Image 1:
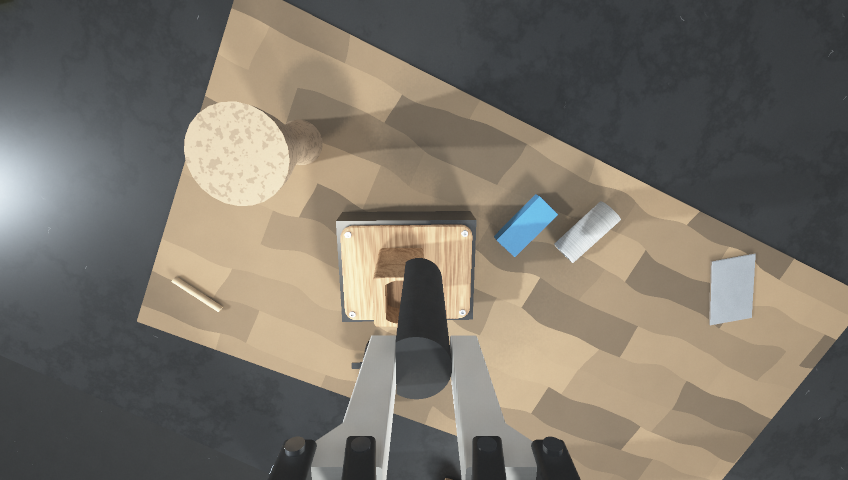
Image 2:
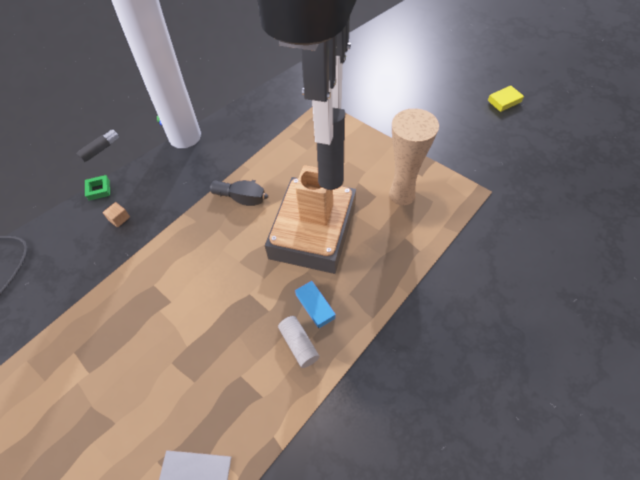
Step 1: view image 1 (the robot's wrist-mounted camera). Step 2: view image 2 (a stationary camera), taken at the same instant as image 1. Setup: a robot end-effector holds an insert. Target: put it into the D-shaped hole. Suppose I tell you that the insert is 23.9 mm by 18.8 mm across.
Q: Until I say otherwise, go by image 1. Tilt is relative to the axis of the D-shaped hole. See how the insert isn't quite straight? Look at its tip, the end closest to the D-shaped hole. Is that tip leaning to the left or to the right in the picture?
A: Right

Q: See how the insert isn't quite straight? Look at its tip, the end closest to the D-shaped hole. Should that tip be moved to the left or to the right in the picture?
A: Left

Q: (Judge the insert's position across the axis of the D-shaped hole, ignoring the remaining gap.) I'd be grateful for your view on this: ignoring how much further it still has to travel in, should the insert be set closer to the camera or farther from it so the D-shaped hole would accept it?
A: farther

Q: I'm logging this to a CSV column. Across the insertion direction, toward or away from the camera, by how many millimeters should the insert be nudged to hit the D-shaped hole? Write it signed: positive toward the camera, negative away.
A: -19.9

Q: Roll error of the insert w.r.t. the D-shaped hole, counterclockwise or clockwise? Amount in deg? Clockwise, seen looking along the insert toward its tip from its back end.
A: 0°

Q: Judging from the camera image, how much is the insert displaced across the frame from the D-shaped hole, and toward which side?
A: 10.4 mm toward the right

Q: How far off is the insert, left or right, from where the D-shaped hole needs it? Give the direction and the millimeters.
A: 10.4 mm right
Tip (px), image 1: [419, 279]
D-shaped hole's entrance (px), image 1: [400, 302]
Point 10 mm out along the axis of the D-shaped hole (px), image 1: [399, 310]
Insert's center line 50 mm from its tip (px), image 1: [417, 326]
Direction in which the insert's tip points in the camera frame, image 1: [0.00, -0.28, 0.96]
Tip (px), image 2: [330, 180]
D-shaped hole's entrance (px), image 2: [314, 179]
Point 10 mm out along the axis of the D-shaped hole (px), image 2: [313, 172]
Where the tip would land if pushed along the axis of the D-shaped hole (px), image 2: [331, 190]
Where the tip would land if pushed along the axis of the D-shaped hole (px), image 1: [418, 269]
